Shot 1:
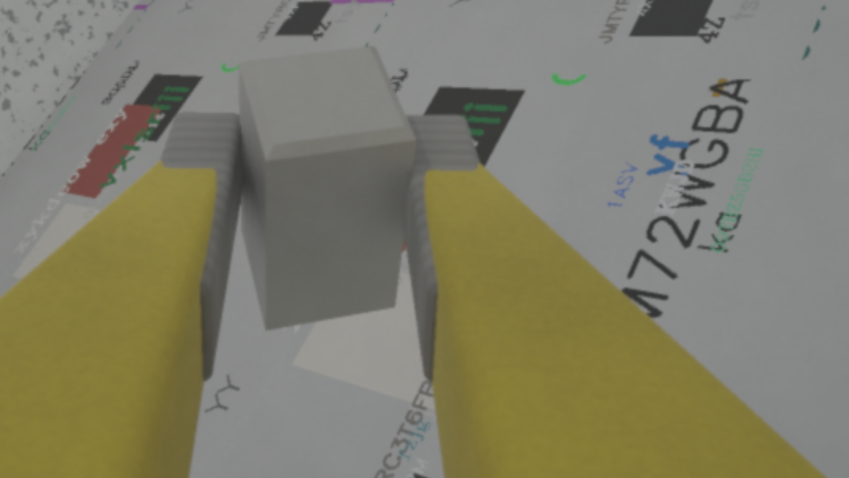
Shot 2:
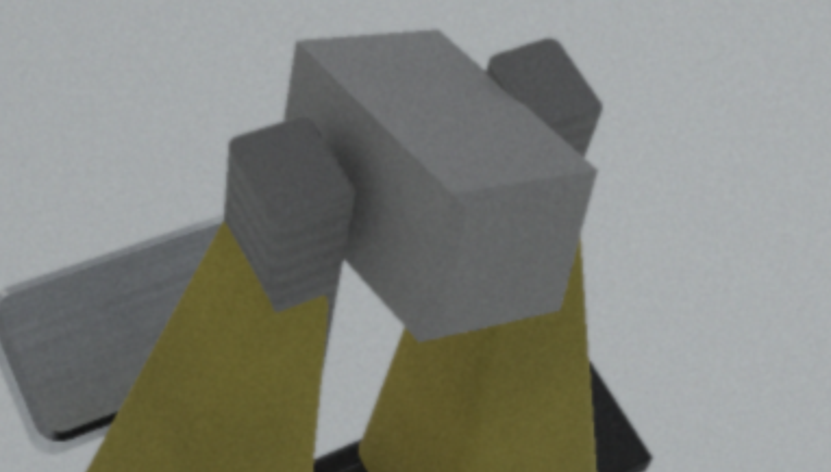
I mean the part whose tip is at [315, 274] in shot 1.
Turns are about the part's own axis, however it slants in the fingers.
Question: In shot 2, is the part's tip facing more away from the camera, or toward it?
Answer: toward
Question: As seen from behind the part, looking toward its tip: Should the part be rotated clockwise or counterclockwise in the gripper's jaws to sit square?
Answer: clockwise
